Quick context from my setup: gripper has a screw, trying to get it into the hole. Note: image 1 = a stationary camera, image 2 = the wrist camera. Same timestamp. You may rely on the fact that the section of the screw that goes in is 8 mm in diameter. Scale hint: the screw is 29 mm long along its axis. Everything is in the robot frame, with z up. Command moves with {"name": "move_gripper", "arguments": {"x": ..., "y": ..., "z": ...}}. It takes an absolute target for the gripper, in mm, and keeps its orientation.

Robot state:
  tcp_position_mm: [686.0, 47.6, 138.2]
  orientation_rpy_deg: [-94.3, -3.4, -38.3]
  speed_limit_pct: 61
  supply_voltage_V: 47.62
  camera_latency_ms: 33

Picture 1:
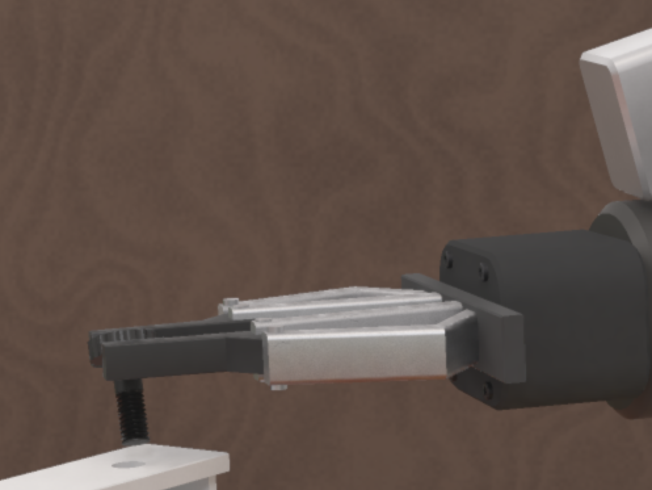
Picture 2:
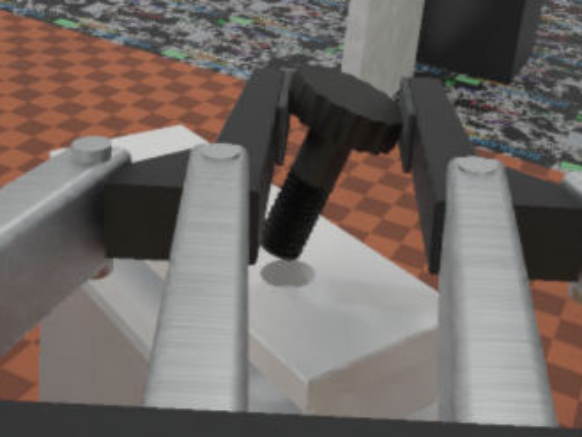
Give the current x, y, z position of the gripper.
[686.0, 47.6, 138.2]
